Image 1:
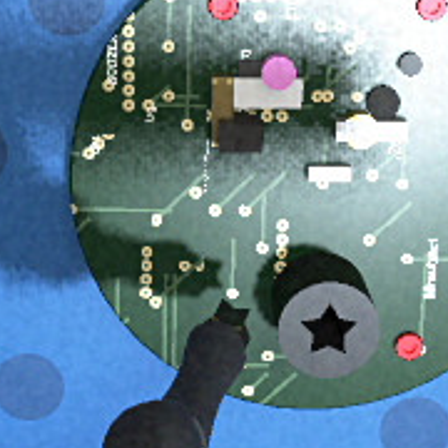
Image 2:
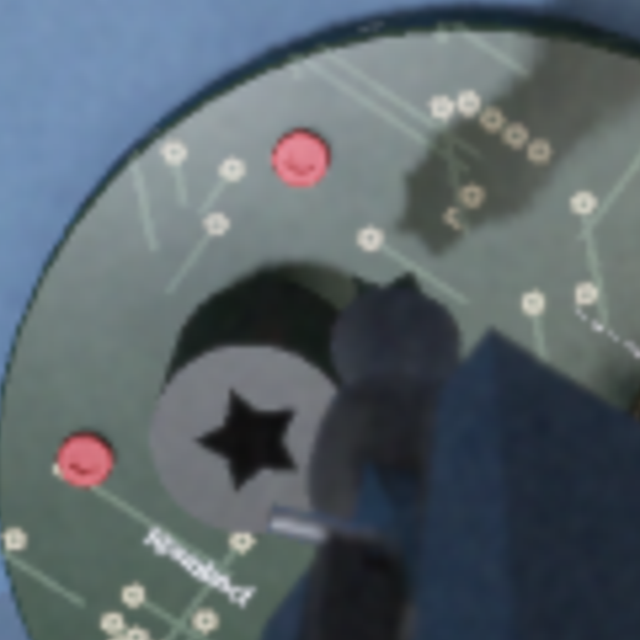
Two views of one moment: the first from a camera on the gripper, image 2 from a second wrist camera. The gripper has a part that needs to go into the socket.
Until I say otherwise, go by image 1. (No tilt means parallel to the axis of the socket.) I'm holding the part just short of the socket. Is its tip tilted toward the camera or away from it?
Away from the camera.
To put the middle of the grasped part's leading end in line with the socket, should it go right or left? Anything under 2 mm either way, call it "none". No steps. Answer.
right
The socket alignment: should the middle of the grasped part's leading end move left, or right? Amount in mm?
right, 13.5 mm
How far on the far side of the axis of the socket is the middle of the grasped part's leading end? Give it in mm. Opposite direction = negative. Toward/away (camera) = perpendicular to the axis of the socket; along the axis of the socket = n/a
-5.4
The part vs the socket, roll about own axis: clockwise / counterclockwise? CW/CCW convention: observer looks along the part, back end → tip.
counterclockwise
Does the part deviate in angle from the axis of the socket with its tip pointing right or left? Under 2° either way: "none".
right
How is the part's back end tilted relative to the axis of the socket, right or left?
left
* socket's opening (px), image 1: (328, 330)
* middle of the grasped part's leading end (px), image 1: (231, 318)
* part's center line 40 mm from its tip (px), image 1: (182, 423)
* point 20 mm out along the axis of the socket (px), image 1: (344, 381)
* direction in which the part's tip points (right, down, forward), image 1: [0.23, -0.31, 0.92]
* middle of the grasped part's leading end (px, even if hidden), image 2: (382, 309)
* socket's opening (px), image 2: (251, 440)
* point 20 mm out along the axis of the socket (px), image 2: (226, 550)
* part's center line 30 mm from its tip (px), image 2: (415, 392)
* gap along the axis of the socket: 0.7 mm
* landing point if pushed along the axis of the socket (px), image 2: (383, 306)
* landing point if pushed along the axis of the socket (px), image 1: (231, 316)
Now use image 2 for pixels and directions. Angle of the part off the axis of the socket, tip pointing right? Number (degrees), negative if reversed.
-5
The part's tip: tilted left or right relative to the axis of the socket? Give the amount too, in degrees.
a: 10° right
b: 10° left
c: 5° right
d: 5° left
d
